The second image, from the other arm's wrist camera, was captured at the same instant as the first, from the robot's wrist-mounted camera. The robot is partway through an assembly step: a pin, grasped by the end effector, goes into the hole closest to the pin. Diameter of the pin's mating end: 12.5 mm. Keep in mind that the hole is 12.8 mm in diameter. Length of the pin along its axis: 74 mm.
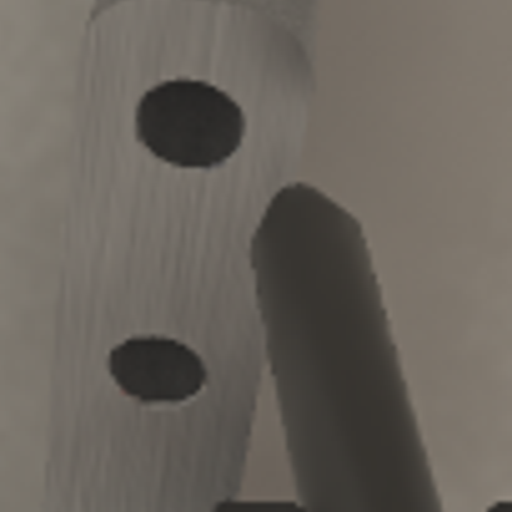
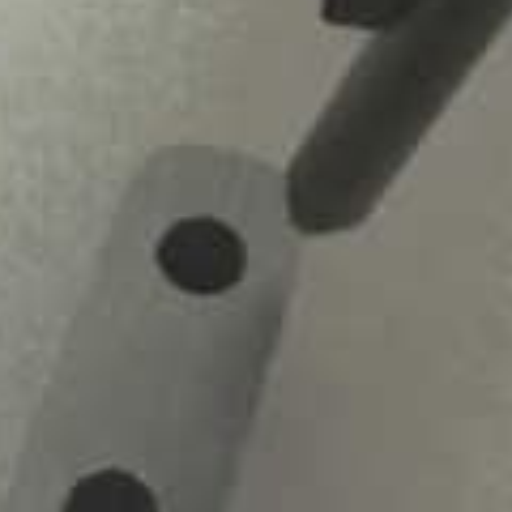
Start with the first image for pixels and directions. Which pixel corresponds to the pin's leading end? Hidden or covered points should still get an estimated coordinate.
[297, 205]
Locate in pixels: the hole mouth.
[189, 127]
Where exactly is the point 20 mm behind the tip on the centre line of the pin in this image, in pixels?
[325, 326]
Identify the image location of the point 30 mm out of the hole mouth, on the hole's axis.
[158, 295]
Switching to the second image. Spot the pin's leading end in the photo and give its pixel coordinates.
[310, 216]
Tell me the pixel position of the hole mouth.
[202, 253]
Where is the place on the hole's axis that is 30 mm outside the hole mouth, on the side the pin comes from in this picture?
[222, 136]
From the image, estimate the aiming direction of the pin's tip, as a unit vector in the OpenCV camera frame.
[-0.19, 0.48, 0.86]
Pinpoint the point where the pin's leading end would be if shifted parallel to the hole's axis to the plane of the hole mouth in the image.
[296, 267]
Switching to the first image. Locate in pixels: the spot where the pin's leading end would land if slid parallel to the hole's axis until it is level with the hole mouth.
[303, 130]
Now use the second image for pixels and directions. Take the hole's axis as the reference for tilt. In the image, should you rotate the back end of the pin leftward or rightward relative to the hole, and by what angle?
Leftward, 11°
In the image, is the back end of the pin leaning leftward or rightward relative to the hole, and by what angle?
Rightward, 11°
